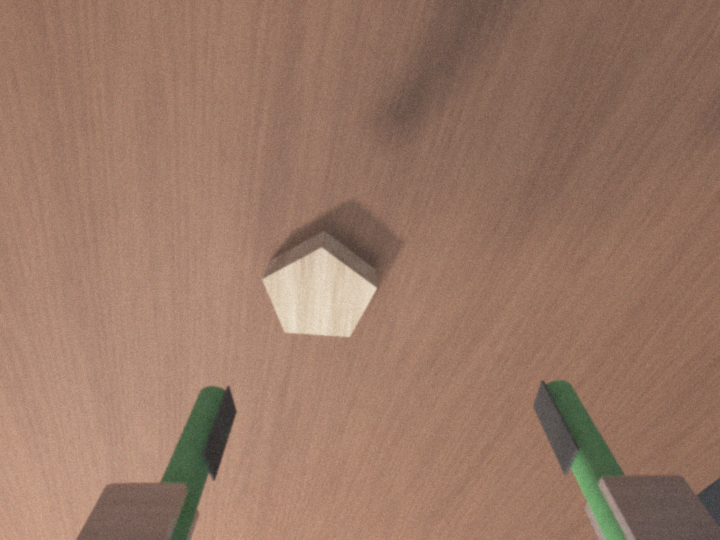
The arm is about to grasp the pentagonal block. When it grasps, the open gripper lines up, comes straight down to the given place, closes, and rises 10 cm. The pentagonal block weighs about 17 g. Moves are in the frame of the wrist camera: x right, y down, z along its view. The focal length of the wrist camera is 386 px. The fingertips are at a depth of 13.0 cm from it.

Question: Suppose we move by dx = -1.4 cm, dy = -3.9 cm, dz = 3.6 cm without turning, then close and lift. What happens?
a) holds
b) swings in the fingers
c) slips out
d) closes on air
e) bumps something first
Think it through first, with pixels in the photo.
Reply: Open fingertips: [227, 280] and [464, 275]
Their height above the table: 2.0 cm
Way in: clear.
Between the pads: nothing. They close 0.4 cm short of it.
Answer: d

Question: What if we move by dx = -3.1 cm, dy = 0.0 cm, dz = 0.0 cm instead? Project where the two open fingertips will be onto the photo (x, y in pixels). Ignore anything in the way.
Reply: [140, 397] and [443, 392]
